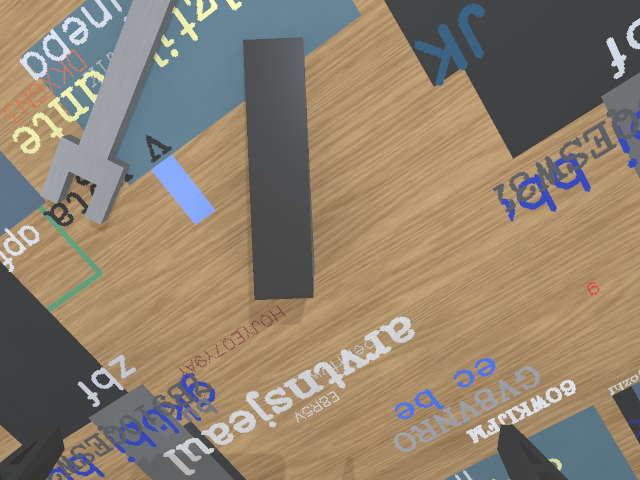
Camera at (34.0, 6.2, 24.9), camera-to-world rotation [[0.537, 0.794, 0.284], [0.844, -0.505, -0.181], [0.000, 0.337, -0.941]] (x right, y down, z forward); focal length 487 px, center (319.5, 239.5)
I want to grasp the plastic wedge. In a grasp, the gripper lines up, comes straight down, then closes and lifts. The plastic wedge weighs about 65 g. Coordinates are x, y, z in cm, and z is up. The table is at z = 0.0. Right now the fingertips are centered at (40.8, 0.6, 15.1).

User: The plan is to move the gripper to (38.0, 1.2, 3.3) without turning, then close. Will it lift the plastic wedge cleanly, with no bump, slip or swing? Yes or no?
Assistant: No

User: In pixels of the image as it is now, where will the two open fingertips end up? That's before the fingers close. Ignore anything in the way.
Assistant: (158, 205) and (395, 205)

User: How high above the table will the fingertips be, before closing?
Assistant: 3.3 cm

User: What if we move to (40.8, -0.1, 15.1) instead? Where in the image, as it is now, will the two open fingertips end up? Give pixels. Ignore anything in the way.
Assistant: (41, 448) and (474, 448)

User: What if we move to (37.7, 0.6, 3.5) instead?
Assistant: (142, 207) and (381, 207)

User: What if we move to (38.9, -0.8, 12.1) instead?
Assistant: (31, 342) and (393, 341)
